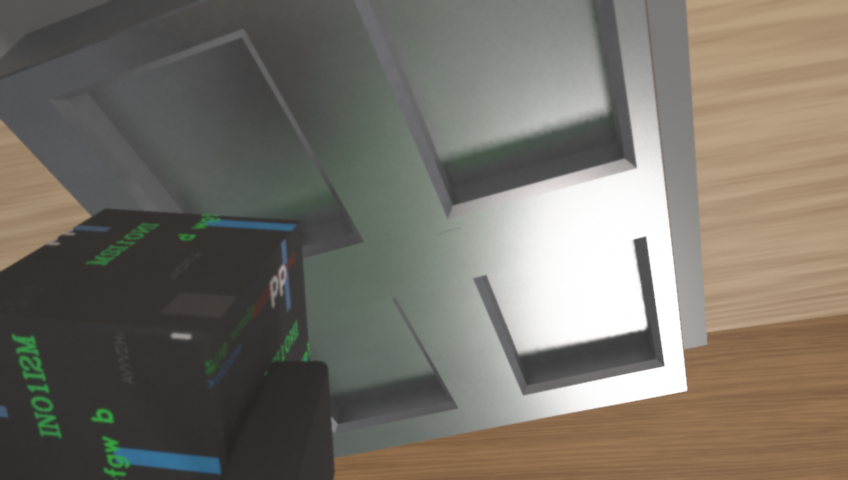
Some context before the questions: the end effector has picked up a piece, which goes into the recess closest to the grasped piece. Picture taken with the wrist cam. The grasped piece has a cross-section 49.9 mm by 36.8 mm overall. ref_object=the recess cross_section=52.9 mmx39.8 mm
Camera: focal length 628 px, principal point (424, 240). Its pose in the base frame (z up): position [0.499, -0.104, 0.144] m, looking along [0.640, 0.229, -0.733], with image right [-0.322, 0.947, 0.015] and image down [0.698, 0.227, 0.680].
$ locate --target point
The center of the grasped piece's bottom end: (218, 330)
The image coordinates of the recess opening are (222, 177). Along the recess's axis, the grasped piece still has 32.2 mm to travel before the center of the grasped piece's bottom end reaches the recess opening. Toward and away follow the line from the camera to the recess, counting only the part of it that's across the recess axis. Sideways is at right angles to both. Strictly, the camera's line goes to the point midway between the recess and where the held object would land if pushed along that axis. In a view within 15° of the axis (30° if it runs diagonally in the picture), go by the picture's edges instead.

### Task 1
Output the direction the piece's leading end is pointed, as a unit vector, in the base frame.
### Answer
[0.27, 0.24, -0.94]

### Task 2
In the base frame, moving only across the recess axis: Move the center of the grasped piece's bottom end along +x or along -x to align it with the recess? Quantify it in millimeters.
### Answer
-x, 11.4 mm

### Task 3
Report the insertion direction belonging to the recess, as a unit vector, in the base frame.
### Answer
[0.00, 0.00, -1.00]

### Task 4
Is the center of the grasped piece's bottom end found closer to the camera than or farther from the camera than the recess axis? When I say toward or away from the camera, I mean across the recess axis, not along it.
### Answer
farther
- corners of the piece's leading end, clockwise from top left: (112, 211), (297, 222), (312, 436), (153, 420)

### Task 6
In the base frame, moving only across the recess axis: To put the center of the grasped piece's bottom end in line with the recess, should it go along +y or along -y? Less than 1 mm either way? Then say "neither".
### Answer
-y

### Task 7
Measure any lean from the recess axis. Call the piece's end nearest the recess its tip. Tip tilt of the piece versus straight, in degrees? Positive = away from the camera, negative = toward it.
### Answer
+14°

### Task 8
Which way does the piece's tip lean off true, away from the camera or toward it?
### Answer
Away

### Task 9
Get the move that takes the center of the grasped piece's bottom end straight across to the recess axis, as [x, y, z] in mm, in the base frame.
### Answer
[-11.4, -7.7, 0.0]

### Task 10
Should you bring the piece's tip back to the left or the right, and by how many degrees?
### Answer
The left, 15°
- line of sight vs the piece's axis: 40°
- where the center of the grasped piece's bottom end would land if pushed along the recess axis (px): (249, 223)
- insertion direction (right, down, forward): [-0.01, -0.68, 0.73]

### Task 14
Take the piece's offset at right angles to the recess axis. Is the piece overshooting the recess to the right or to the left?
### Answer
right

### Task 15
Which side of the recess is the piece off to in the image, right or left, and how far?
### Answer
Right, 8.7 mm
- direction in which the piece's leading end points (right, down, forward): [0.12, -0.40, 0.91]

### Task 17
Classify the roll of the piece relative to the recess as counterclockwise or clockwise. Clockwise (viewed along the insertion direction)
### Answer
clockwise
